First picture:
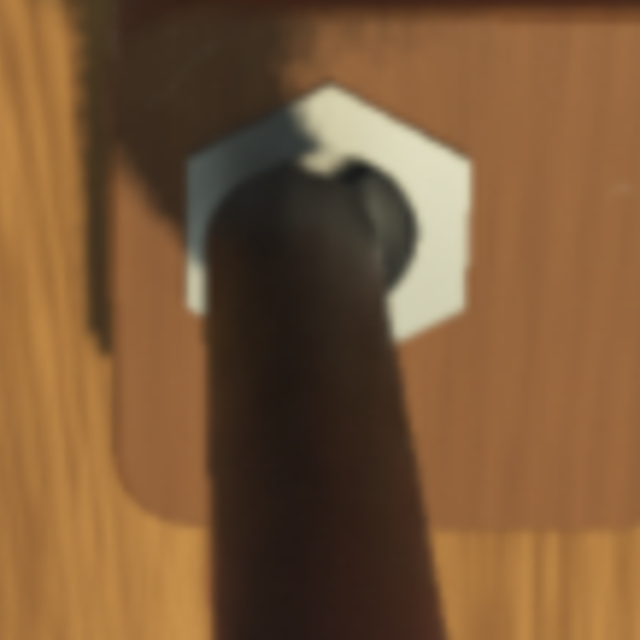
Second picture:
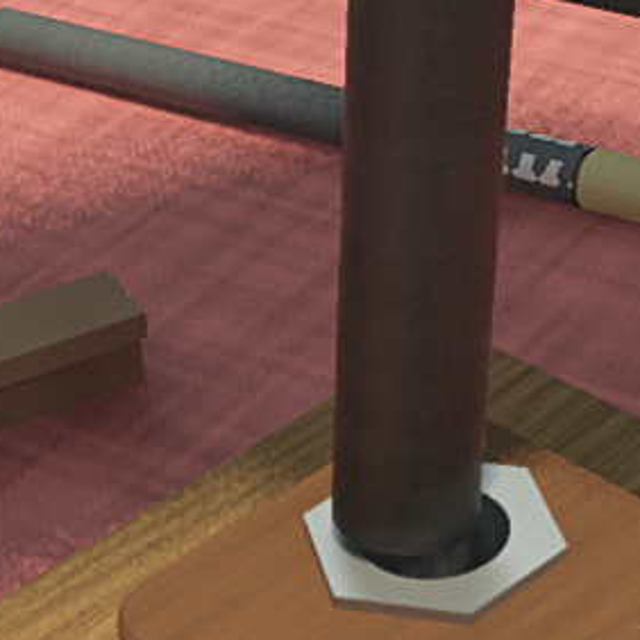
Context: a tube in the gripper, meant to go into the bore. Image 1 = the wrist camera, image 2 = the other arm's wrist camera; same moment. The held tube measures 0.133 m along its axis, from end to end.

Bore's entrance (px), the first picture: (326,236)
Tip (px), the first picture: (290,250)
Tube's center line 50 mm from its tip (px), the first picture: (314,492)
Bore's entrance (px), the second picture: (433,530)
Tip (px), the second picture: (404,513)
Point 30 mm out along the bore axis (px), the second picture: (414,286)
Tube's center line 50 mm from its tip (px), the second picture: (427,67)
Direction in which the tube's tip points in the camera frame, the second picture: [0.00, 0.84, 0.54]
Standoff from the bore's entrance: 1.1 mm
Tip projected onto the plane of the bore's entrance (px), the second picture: (405,522)
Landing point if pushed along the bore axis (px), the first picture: (290,244)
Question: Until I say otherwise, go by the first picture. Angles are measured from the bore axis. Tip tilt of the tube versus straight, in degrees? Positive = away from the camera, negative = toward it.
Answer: +7°
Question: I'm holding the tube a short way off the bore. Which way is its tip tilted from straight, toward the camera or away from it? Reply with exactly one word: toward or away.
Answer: away
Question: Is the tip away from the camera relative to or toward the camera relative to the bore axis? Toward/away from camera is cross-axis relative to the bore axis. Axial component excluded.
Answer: Away
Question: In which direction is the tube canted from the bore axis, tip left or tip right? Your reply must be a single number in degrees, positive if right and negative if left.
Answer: -2
